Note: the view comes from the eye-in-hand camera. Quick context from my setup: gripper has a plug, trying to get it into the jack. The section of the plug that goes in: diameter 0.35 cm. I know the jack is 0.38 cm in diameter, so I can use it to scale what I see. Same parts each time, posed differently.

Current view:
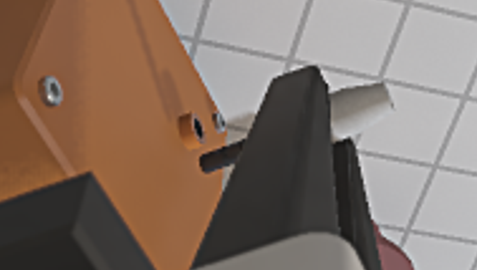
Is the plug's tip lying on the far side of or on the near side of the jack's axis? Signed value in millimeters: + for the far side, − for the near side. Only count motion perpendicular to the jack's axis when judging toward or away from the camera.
-4.6

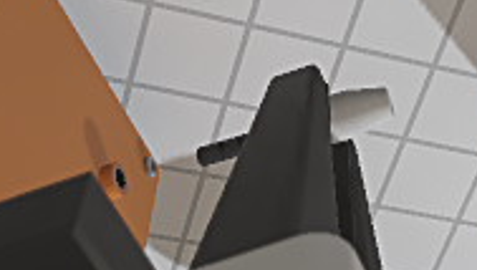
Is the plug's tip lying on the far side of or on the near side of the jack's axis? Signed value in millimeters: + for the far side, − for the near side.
-4.0

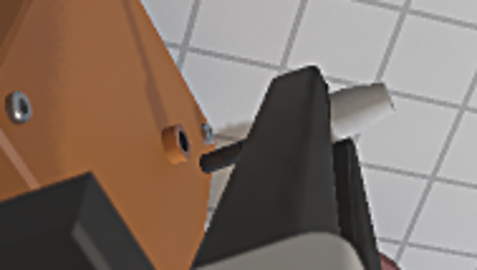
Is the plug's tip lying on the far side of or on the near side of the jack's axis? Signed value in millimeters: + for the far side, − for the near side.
1.9

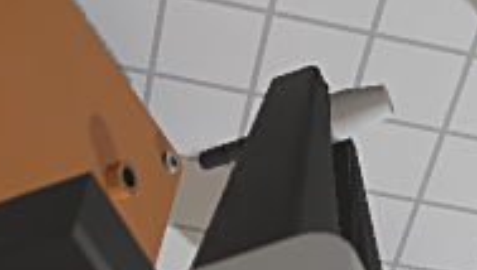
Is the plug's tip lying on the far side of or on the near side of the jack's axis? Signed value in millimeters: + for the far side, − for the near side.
6.9

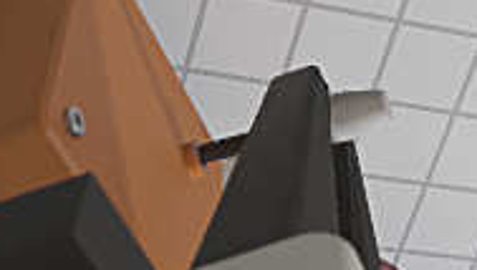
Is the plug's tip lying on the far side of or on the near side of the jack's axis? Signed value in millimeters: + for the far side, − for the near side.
-1.0

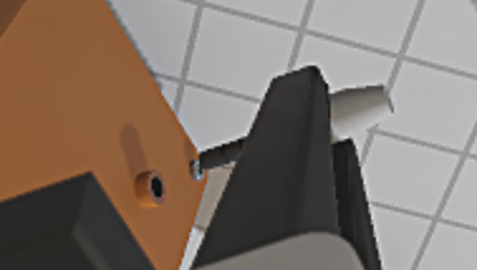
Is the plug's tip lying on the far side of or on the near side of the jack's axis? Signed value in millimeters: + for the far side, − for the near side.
1.5

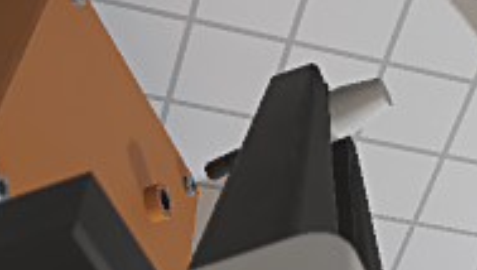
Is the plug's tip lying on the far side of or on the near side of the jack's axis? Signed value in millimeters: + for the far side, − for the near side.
-0.3

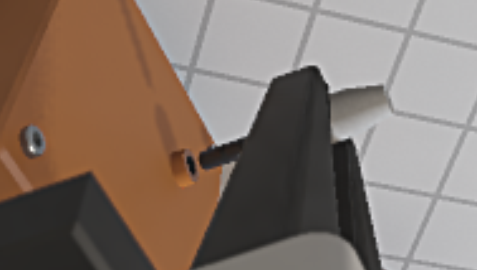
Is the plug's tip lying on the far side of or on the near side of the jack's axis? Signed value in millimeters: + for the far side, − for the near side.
0.0
